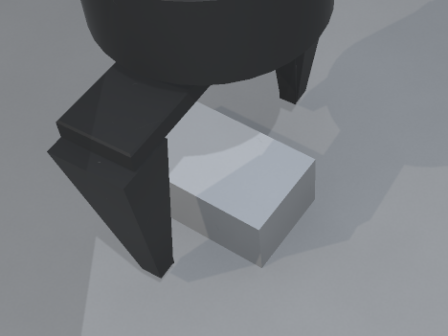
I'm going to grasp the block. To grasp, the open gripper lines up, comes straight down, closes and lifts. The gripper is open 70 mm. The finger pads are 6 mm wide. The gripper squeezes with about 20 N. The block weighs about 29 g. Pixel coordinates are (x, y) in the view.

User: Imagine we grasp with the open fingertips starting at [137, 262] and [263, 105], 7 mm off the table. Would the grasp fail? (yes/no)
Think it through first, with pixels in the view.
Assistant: Way in: clear.
The fingers overlap it by 13 mm from their tips.
Width at the pads: 29 mm
Once gripped, the pads press on it head-on.
Weight: about 29 g
Center of mass: [213, 174], 3 mm horizontally from the middle of where it's gripped
The pads can hold that.
Answer: no
